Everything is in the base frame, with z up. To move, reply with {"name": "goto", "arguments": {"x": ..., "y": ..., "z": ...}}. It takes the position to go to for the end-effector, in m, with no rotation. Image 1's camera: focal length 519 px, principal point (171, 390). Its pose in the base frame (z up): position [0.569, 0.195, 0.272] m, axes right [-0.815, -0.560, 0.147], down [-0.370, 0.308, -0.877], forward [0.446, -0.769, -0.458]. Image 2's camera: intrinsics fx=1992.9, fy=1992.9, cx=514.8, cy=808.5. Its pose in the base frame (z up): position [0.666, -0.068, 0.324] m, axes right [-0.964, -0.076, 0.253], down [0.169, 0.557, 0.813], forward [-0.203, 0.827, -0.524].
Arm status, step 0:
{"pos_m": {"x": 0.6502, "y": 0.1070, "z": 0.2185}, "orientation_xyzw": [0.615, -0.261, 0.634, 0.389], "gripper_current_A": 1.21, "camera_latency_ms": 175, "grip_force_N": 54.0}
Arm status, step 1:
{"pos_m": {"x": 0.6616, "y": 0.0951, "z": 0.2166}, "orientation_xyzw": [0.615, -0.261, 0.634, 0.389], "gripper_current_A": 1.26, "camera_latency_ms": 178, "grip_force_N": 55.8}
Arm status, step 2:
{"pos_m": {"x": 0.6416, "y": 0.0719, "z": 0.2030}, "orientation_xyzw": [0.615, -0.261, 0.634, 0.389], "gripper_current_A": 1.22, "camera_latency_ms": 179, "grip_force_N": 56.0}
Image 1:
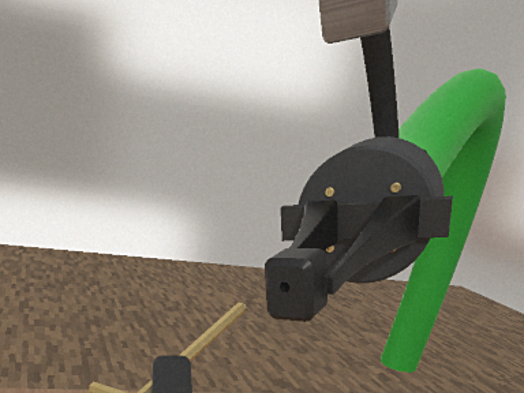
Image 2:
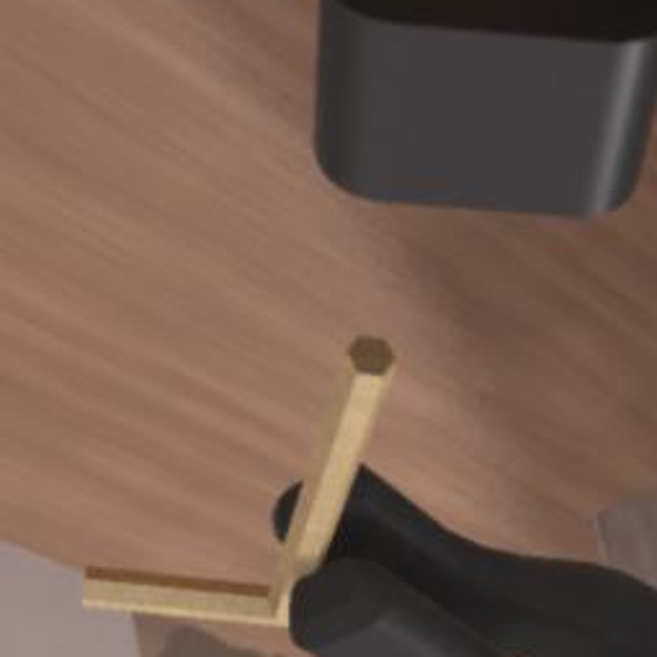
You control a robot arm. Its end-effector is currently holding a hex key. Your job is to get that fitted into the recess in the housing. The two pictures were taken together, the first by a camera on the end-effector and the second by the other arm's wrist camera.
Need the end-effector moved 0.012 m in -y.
{"name": "goto", "arguments": {"x": 0.6416, "y": 0.0599, "z": 0.2030}}
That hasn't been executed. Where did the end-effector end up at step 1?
{"x": 0.6616, "y": 0.0951, "z": 0.2166}
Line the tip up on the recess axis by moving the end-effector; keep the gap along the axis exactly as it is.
{"name": "goto", "arguments": {"x": 0.6370, "y": 0.0719, "z": 0.2032}}
